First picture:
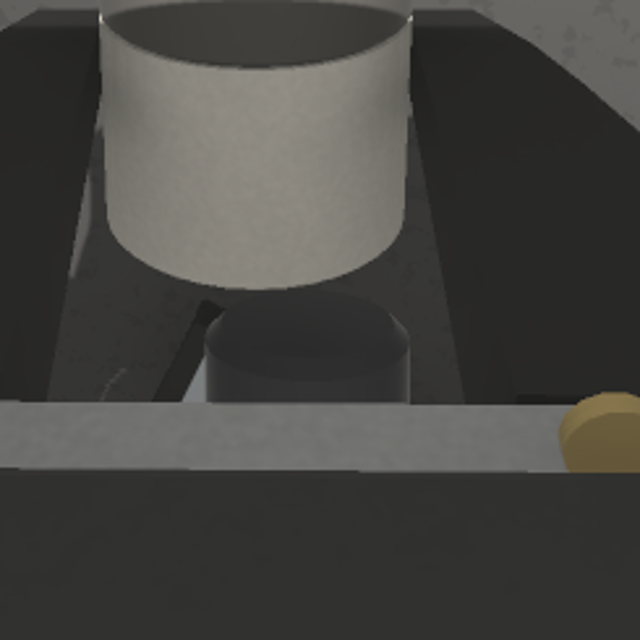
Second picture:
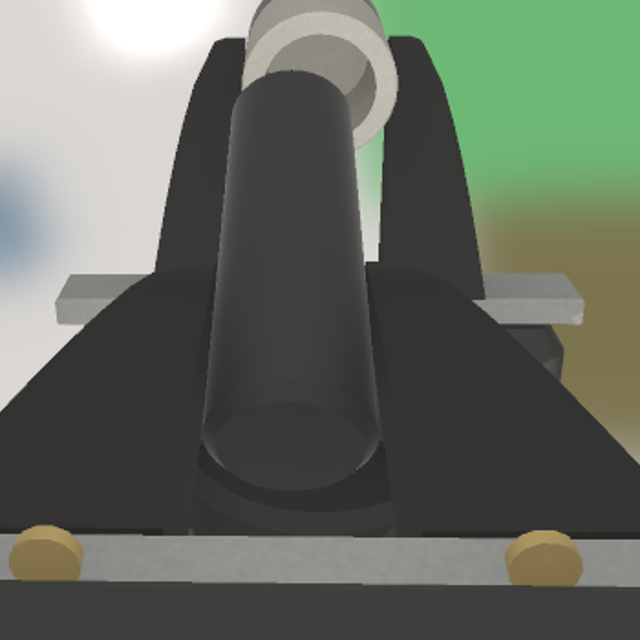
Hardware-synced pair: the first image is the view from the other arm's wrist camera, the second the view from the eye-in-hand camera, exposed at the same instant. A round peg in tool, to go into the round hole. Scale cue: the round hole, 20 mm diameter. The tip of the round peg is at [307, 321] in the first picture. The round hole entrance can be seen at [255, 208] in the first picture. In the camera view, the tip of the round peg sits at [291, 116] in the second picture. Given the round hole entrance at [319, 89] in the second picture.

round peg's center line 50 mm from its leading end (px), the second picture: [290, 349]
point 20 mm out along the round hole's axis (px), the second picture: [323, 133]
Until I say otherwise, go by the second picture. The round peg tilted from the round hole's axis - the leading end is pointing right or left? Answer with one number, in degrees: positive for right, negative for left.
1
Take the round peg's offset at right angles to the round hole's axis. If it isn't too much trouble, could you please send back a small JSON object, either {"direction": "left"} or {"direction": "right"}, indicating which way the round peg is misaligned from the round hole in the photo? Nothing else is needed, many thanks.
{"direction": "left"}
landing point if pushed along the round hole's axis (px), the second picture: [291, 91]
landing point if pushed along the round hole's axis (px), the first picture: [308, 209]
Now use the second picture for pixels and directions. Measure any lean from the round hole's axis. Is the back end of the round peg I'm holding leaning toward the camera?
No.
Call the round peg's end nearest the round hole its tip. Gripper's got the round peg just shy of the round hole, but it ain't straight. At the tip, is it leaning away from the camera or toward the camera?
Toward
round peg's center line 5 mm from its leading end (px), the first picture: [307, 371]
